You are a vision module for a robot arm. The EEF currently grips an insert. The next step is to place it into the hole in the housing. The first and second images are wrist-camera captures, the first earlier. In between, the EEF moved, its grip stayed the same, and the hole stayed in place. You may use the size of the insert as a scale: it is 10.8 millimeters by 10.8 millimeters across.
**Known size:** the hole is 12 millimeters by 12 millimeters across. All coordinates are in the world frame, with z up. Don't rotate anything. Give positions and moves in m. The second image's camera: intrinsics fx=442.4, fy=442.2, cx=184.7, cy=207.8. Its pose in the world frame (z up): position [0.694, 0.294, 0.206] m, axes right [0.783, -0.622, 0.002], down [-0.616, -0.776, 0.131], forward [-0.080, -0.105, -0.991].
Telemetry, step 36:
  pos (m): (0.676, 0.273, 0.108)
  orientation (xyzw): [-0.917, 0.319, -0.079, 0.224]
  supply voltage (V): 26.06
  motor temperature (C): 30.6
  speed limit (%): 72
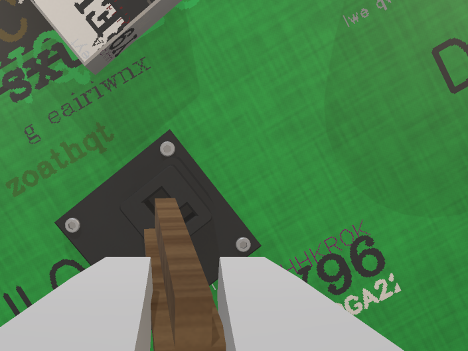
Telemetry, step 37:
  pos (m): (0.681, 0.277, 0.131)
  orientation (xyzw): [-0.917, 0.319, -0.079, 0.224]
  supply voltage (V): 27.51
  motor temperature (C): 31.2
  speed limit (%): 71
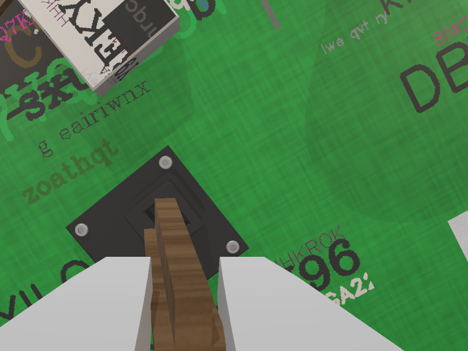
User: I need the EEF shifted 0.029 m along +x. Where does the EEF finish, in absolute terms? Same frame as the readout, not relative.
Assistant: (0.710, 0.277, 0.131)
